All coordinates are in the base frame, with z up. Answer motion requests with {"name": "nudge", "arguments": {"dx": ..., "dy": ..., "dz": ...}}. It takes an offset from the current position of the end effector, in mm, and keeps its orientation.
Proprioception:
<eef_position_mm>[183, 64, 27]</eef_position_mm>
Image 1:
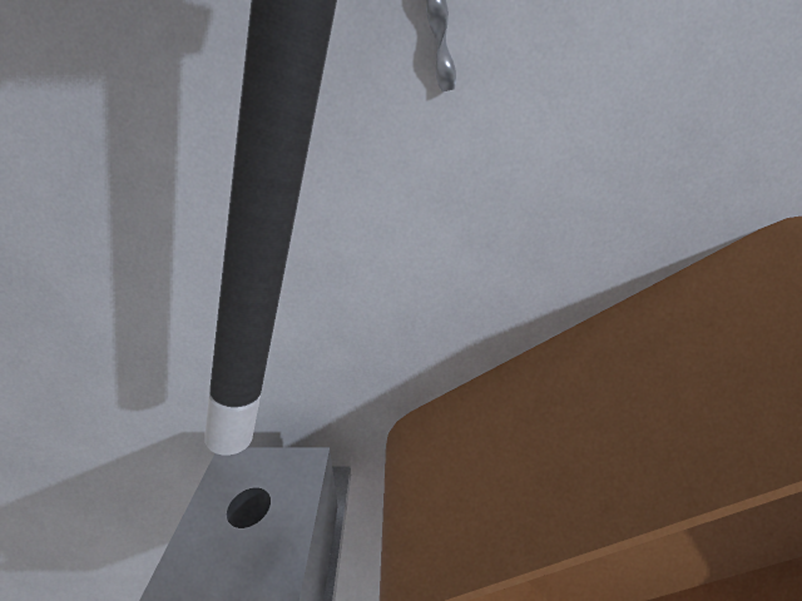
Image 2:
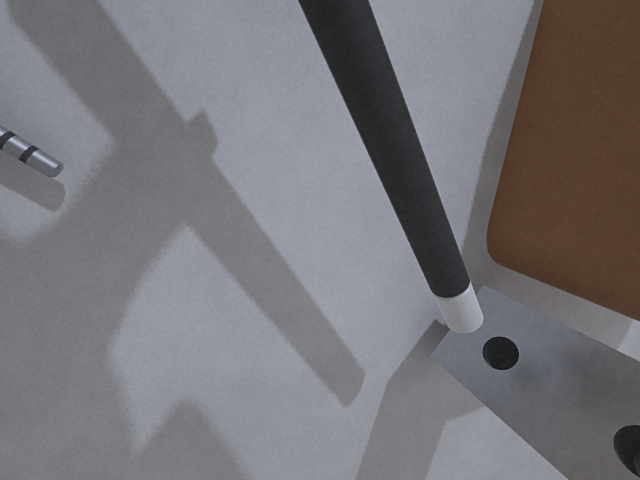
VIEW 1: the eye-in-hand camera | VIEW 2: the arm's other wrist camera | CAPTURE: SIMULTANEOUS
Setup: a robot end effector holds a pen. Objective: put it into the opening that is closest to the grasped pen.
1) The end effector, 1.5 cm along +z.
{"name": "nudge", "arguments": {"dx": 0, "dy": 0, "dz": 15}}
